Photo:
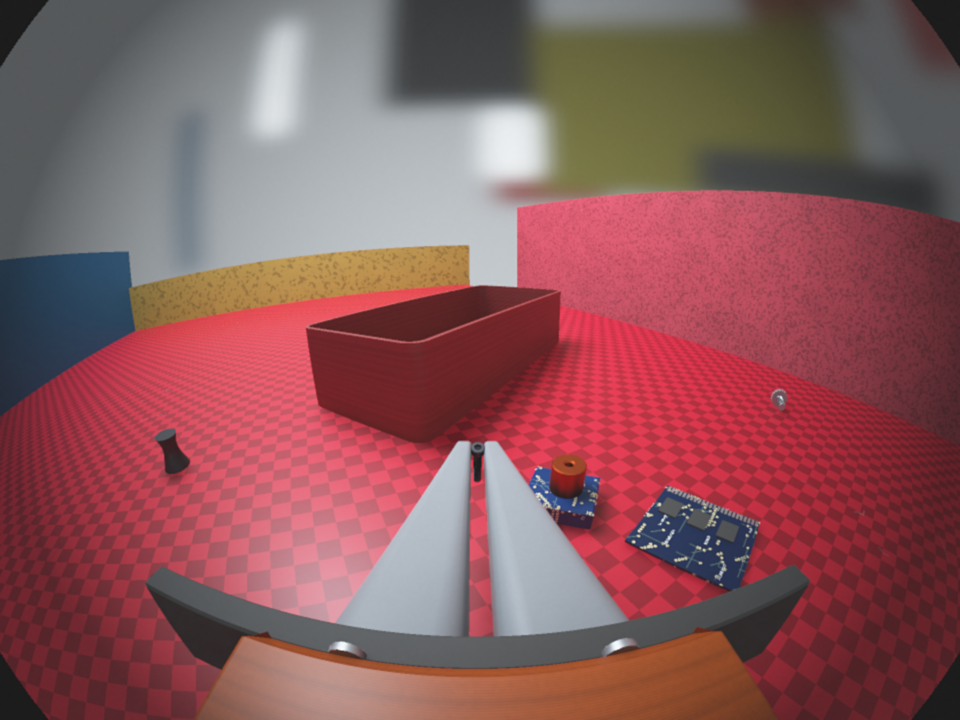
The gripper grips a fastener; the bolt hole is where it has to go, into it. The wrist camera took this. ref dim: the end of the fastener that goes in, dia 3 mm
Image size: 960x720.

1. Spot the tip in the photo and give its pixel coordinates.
(477, 479)
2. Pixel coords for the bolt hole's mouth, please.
(569, 463)
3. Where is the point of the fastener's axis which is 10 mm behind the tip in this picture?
(477, 463)
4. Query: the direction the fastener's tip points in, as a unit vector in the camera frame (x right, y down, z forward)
[-0.02, 0.79, 0.61]
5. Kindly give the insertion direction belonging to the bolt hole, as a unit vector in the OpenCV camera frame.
[0.01, 0.95, 0.32]
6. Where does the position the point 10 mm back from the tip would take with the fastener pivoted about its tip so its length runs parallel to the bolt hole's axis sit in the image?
(476, 456)
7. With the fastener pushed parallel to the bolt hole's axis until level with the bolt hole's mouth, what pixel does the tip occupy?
(477, 484)
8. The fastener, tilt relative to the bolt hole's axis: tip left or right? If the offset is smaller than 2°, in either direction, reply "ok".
Left
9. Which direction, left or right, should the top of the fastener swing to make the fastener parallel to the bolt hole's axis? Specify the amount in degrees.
4° left
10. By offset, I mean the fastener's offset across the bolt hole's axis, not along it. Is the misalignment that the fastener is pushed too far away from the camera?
No
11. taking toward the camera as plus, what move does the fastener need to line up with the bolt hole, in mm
-16.7 mm
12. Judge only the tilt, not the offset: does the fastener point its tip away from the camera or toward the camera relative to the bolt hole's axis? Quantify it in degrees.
19° away
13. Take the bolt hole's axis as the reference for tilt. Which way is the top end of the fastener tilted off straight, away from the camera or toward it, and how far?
Toward the camera, 19 degrees
